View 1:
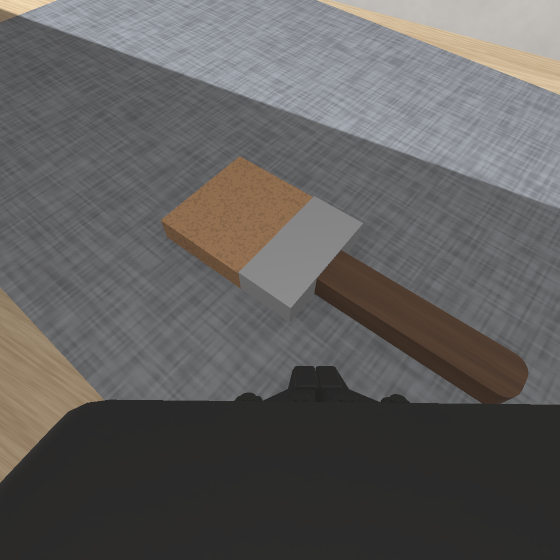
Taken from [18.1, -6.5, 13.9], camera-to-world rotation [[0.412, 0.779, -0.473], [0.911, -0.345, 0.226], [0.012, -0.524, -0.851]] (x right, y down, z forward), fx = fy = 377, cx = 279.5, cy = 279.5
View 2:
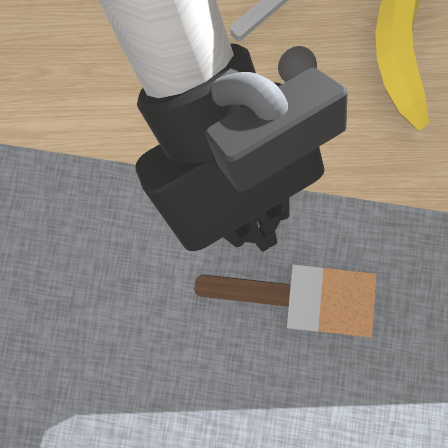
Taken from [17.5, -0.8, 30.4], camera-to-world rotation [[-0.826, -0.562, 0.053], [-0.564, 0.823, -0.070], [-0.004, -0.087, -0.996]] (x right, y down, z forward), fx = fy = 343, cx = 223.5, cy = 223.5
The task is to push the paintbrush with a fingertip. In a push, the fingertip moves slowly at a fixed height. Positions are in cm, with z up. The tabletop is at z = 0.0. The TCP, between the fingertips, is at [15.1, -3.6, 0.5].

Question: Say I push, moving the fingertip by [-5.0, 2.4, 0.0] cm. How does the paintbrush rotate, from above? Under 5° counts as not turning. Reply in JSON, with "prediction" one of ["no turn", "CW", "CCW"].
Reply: {"prediction": "no turn"}

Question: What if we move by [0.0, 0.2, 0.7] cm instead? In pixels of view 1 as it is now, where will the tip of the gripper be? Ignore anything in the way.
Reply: [320, 376]
